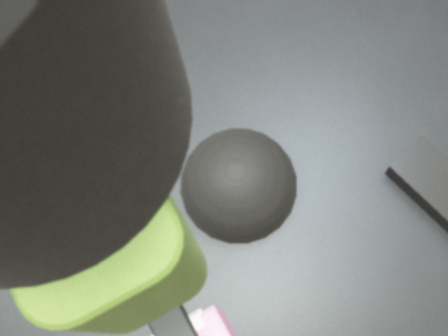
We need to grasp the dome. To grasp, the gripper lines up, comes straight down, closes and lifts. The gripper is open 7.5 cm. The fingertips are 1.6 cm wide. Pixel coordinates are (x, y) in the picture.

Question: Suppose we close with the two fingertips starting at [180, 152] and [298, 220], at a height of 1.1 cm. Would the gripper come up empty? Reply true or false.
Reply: false
